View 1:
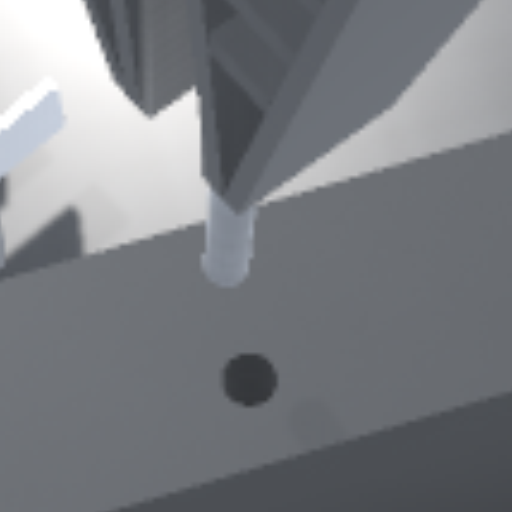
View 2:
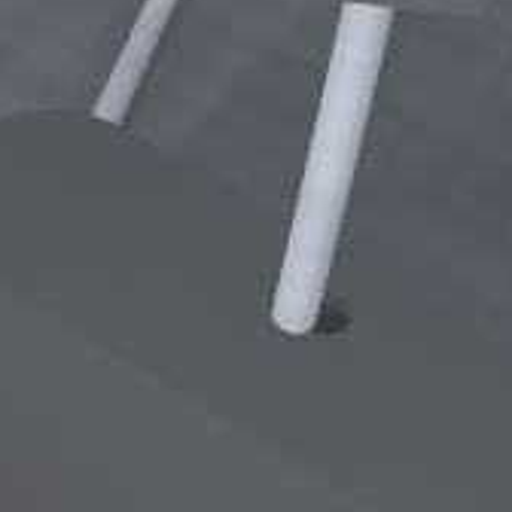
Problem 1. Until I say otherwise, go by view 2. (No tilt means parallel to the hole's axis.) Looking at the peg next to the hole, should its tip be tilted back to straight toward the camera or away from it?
Its tip should be tilted back away from the camera.

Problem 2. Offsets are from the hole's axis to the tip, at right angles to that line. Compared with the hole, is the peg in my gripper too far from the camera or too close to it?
It's too close to the camera.

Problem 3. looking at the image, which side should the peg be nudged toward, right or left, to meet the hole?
right

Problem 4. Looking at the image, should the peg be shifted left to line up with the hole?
No
